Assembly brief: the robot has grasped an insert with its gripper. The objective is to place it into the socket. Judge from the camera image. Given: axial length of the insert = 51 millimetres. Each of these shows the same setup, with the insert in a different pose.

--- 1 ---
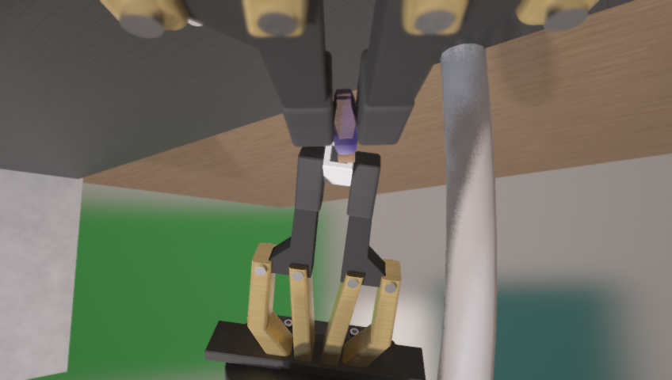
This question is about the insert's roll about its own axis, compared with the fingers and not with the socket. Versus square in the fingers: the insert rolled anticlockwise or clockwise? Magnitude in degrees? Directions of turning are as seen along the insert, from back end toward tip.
0°
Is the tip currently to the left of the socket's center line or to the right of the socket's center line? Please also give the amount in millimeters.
Right, 2.2 mm
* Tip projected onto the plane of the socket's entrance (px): [346, 156]

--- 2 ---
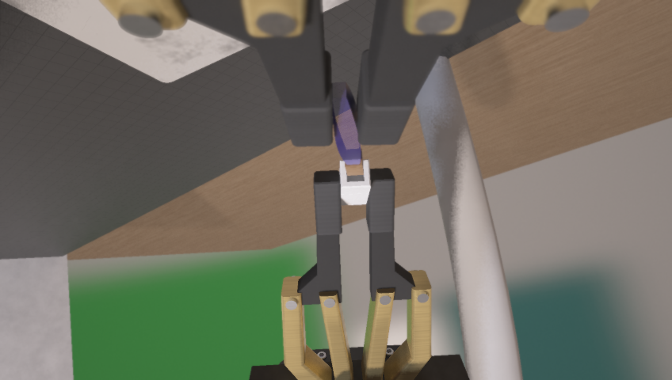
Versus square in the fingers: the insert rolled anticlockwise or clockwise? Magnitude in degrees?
0°
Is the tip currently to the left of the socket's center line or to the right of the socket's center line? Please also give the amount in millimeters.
Left, 0.2 mm
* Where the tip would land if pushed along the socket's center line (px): [354, 173]

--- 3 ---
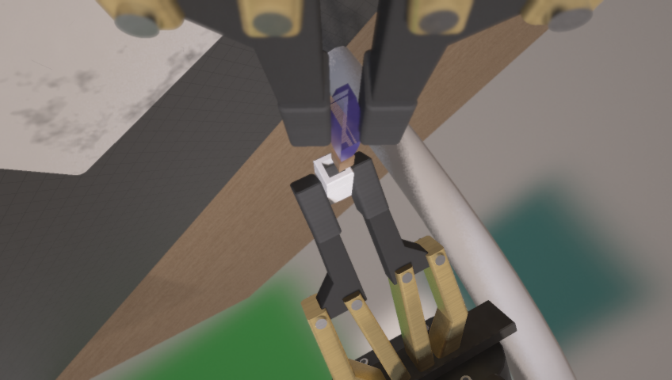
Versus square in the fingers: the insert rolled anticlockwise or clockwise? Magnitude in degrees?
Anticlockwise, 27°
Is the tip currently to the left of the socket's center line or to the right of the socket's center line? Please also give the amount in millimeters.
Right, 2.8 mm
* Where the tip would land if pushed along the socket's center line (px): [342, 162]

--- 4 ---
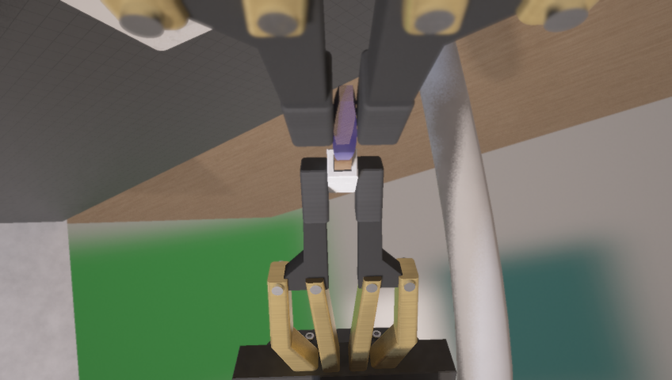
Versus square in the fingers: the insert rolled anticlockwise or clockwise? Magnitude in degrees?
0°
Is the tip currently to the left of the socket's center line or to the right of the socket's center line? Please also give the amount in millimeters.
0.0 mm
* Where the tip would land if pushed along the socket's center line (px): [342, 162]

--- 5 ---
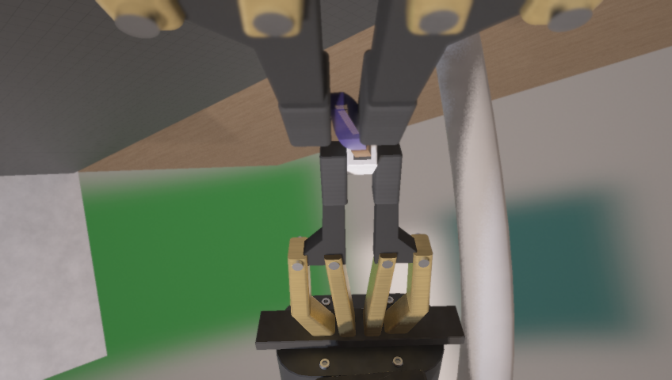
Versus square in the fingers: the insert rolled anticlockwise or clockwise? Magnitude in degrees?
0°
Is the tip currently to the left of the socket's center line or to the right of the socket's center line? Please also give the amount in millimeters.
Right, 0.2 mm
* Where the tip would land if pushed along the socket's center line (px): [362, 150]

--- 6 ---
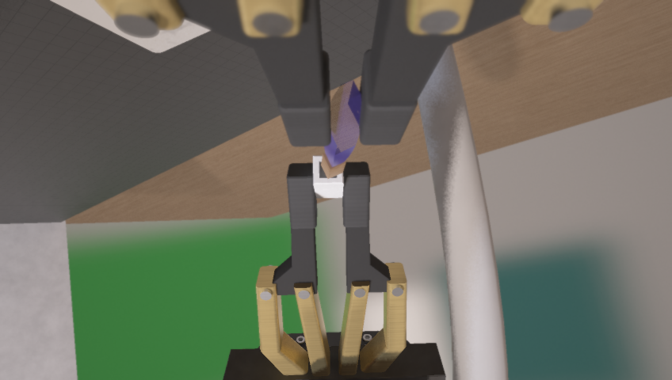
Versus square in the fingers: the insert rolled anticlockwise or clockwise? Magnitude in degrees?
Anticlockwise, 24°
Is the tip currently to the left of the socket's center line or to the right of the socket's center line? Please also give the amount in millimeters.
Right, 1.2 mm
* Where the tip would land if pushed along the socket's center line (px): [331, 171]

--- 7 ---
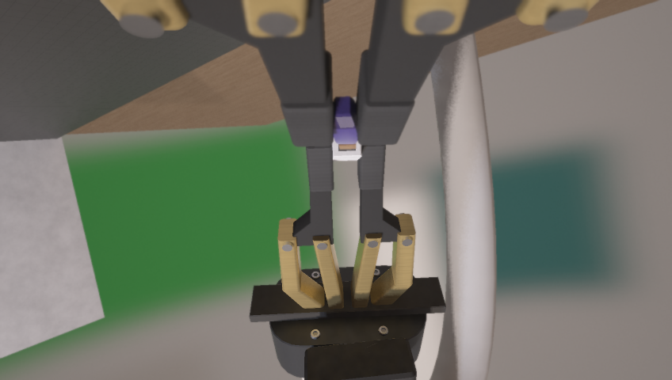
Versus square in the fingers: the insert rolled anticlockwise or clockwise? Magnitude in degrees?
0°
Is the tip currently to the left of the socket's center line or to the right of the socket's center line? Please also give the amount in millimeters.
Right, 0.1 mm
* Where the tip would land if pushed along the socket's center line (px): [346, 143]
